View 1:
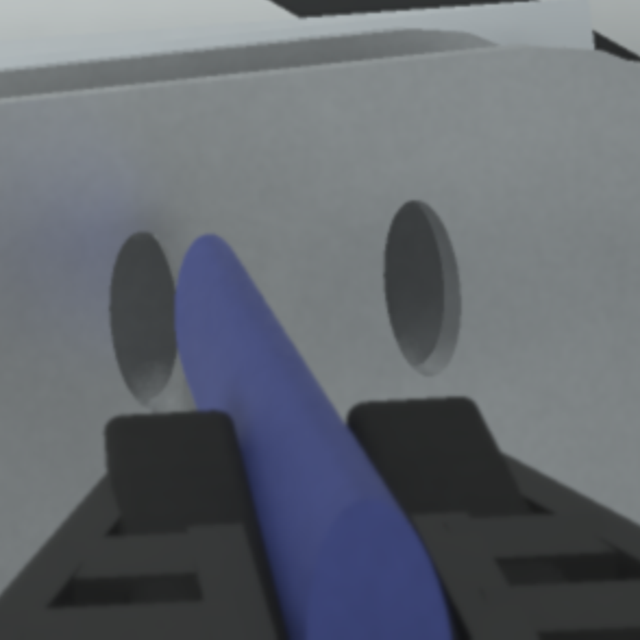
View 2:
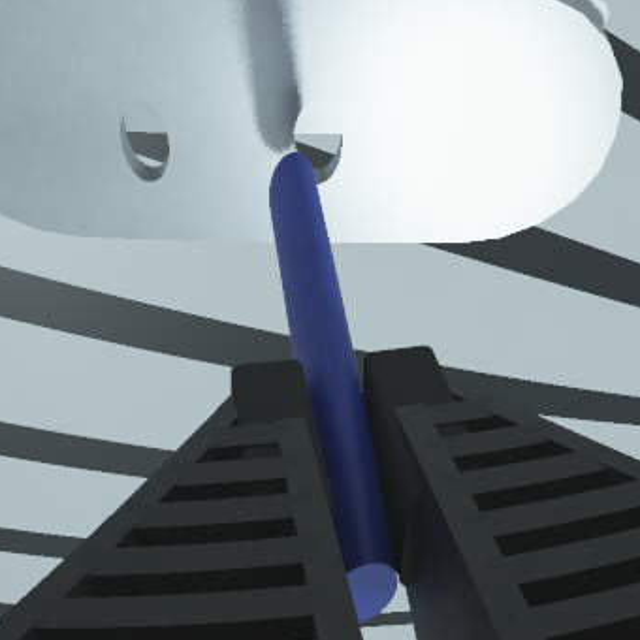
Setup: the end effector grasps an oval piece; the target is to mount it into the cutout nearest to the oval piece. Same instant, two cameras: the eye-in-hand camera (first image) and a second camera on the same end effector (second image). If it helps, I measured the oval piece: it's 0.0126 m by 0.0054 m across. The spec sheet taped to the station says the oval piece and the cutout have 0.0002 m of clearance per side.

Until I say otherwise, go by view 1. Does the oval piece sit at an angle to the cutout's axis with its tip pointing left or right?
right
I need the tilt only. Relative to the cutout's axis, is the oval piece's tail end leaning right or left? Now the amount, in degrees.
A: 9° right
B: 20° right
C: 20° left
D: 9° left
D
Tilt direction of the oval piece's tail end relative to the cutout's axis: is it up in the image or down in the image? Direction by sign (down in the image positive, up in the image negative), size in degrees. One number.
1
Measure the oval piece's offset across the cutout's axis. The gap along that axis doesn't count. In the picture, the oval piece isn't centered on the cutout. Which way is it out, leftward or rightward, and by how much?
Rightward, 2.7 mm
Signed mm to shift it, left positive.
2.7 mm
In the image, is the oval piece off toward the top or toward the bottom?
Top
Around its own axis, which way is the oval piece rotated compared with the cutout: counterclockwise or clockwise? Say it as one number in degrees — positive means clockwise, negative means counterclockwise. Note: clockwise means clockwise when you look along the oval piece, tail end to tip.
1
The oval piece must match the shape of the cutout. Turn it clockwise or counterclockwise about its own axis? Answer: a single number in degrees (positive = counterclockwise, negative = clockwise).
1
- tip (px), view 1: (215, 326)
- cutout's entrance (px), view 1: (149, 321)
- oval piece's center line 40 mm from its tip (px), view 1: (336, 576)
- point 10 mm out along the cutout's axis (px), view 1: (186, 357)
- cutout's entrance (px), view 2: (317, 143)
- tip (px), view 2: (292, 195)
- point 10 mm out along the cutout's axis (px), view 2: (317, 201)
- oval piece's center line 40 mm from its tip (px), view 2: (349, 510)
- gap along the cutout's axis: 7.7 mm
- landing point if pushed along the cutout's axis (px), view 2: (294, 151)
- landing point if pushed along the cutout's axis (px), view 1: (185, 300)
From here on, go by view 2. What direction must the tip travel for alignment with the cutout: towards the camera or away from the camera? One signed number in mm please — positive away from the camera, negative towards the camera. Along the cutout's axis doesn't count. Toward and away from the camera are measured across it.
-1.2
